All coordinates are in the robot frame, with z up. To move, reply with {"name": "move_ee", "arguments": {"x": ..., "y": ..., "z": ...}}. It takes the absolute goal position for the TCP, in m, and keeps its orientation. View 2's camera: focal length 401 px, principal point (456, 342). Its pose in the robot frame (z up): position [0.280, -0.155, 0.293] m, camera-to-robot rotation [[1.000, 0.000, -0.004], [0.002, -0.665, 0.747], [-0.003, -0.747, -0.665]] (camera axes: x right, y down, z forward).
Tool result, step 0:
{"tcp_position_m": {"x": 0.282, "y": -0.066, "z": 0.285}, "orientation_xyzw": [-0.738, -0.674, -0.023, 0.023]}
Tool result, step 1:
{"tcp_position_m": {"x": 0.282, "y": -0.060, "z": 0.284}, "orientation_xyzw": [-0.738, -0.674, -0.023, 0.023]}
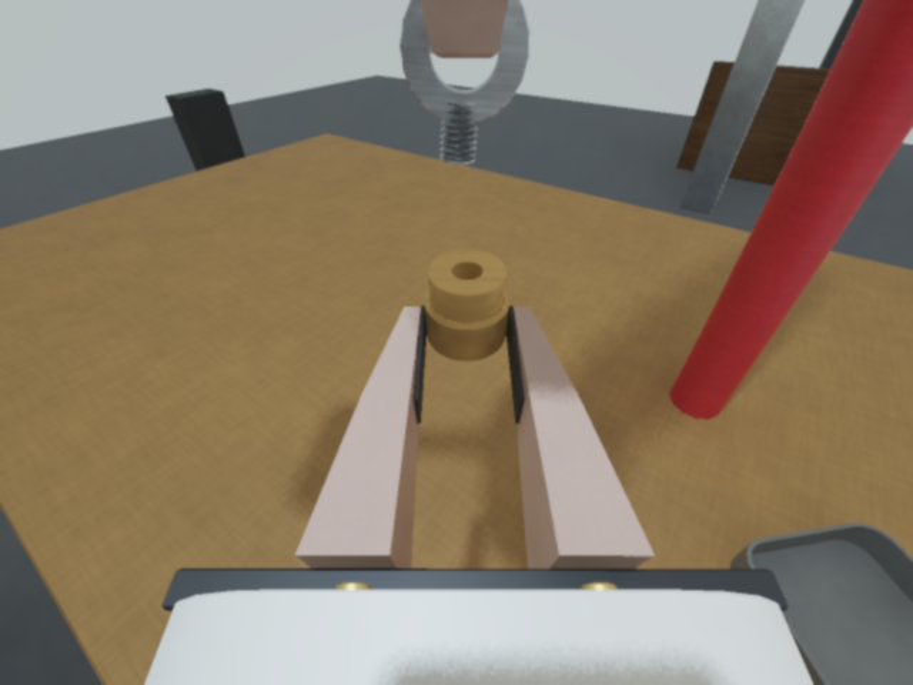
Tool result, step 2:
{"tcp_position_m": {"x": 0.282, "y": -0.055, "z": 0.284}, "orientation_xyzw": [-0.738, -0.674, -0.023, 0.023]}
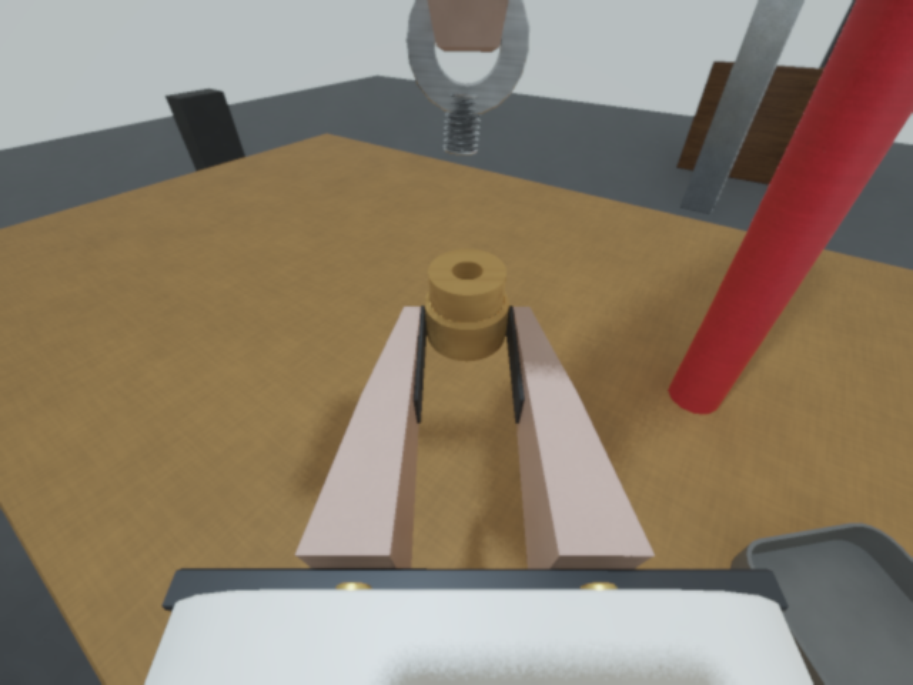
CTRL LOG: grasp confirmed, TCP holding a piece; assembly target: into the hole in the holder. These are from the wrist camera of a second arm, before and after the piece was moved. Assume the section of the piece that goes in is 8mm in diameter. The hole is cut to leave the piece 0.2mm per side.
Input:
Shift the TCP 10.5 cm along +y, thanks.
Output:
{"name": "move_ee", "arguments": {"x": 0.282, "y": 0.050, "z": 0.284}}
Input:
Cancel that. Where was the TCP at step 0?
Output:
{"x": 0.282, "y": -0.066, "z": 0.285}
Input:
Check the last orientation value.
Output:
[-0.738, -0.674, -0.023, 0.023]
